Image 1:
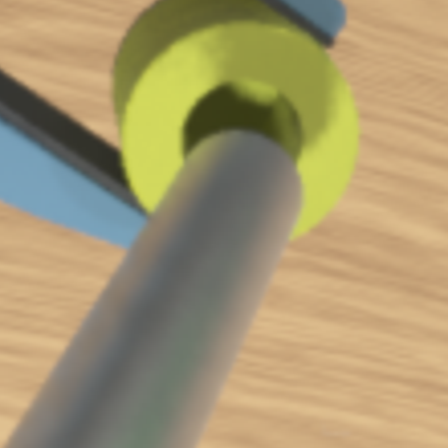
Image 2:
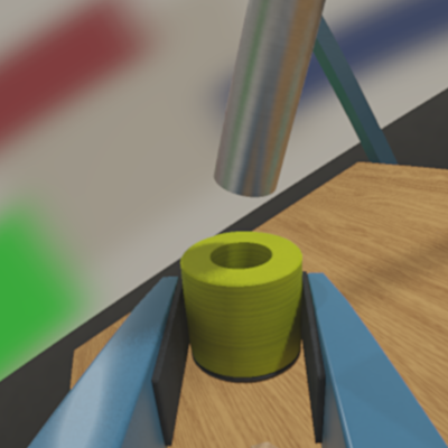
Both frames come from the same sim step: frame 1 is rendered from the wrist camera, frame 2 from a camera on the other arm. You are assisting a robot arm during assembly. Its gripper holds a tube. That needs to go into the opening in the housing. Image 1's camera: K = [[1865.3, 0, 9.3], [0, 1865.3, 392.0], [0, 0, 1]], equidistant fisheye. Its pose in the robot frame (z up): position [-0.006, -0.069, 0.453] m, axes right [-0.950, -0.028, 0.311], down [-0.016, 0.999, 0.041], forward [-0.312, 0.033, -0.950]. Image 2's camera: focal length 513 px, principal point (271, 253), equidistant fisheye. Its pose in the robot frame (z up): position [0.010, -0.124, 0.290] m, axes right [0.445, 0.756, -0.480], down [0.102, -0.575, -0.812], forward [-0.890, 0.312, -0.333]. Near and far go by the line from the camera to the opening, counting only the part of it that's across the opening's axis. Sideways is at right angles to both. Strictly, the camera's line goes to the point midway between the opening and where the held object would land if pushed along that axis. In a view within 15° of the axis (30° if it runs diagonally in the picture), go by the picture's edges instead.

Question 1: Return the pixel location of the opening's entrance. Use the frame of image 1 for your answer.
(241, 140)
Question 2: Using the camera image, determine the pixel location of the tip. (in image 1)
(240, 191)
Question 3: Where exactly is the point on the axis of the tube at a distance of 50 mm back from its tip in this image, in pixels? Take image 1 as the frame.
(129, 398)
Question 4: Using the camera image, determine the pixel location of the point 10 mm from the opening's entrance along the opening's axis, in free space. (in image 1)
(252, 164)
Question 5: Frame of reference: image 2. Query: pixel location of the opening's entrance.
(241, 254)
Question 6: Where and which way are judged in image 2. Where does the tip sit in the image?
(245, 180)
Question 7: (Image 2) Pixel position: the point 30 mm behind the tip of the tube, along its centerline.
(275, 47)
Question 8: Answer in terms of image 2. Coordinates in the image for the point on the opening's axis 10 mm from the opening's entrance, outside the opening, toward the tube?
(239, 214)
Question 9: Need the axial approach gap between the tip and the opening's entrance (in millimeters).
18.6 mm
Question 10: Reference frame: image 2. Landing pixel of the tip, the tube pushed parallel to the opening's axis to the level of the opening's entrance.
(248, 257)
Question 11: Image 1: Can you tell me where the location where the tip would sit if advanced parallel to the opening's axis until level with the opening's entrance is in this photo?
(222, 144)
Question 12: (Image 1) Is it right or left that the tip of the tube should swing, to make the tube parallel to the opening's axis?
Left
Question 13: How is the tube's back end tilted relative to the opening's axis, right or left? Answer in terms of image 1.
Left
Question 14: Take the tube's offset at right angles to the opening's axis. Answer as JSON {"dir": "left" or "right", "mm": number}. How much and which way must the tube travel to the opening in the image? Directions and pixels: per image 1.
{"dir": "right", "mm": 2.3}
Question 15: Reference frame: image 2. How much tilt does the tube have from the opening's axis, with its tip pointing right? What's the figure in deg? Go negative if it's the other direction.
-13
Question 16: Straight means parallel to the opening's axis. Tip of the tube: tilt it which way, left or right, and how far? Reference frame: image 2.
13° to the right
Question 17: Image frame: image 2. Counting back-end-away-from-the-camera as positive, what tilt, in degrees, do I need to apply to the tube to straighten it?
12 degrees
